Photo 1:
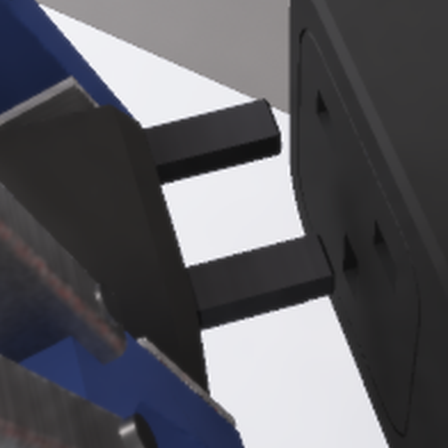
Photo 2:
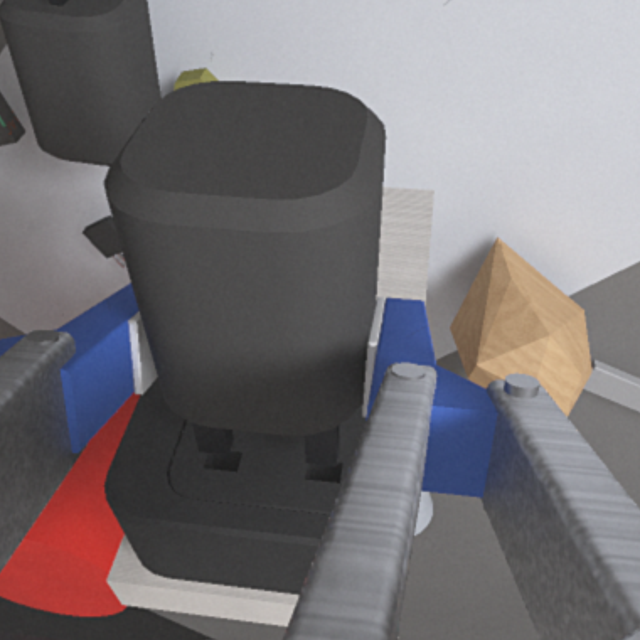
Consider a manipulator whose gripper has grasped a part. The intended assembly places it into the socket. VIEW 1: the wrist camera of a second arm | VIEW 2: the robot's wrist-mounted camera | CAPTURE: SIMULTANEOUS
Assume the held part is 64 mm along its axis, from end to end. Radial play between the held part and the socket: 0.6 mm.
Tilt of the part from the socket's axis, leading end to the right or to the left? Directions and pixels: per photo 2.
Left

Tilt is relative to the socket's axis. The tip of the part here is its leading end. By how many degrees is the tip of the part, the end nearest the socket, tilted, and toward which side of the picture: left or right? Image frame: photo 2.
2° to the left

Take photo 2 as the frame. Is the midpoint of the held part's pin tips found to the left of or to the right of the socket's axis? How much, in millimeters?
Left, 0.4 mm

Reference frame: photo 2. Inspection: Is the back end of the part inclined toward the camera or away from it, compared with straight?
The back end is inclined 2° away from the camera.

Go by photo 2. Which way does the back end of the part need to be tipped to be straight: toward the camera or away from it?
The back end needs to be tipped toward the camera.

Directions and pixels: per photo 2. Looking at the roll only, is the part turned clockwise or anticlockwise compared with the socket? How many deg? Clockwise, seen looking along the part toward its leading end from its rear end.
Anticlockwise, 1°

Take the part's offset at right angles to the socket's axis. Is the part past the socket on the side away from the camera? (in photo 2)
No
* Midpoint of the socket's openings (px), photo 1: (352, 232)
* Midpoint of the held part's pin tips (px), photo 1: (303, 237)
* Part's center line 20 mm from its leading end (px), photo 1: (149, 278)
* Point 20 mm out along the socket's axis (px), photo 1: (200, 271)
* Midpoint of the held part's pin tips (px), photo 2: (278, 417)
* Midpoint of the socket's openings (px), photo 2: (281, 430)
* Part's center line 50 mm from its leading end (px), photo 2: (258, 214)
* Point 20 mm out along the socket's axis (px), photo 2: (273, 370)
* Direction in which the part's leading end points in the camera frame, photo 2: [0.00, 0.68, 0.74]
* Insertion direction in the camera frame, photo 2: [0.02, 0.65, 0.76]
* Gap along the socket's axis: 6.5 mm
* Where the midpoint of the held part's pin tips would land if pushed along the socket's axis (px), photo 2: (280, 435)
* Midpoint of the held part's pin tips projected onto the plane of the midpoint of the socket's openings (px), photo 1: (352, 225)
